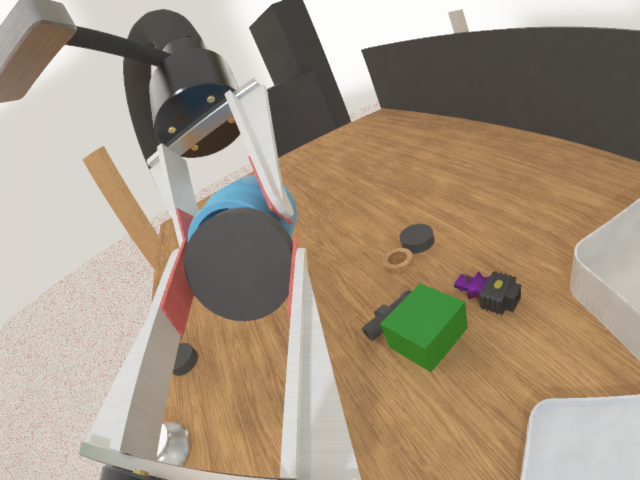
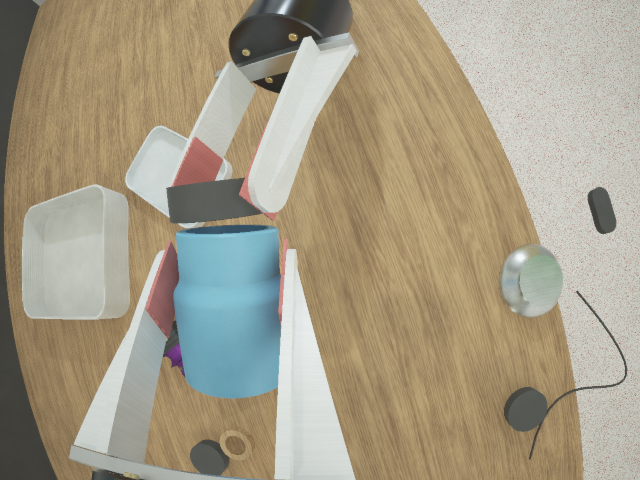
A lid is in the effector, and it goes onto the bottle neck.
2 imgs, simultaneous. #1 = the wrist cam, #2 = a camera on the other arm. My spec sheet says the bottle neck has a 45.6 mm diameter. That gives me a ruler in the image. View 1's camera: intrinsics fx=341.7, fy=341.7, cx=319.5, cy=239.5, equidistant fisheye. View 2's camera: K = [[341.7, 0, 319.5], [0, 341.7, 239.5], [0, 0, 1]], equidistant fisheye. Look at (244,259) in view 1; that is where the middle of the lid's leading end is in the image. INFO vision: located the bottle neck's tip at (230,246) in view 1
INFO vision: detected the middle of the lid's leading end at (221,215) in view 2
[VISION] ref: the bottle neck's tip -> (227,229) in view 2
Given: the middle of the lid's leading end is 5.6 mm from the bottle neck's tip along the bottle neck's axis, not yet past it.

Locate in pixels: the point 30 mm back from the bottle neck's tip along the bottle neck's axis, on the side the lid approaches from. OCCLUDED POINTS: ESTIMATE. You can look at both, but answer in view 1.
(210,269)
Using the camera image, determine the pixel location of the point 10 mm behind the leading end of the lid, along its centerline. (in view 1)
(240,265)
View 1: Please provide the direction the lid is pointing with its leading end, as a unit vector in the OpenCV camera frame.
[-0.01, -0.23, 0.97]
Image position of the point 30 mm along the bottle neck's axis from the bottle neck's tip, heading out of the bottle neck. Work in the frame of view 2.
(225,160)
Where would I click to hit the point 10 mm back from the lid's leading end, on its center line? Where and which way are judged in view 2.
(219,193)
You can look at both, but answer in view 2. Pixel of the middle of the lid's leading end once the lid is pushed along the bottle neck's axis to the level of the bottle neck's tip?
(222,227)
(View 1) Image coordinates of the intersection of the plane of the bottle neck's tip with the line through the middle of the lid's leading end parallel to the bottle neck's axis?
(247,255)
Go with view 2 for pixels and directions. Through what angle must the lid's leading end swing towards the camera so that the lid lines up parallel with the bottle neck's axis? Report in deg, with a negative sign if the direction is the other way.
1
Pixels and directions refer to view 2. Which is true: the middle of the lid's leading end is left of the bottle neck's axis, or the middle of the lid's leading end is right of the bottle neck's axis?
left
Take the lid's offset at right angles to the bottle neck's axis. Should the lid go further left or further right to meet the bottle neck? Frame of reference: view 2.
right
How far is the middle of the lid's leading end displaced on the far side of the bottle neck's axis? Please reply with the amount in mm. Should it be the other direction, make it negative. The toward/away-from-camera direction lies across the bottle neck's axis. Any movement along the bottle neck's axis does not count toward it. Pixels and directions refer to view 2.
9.1
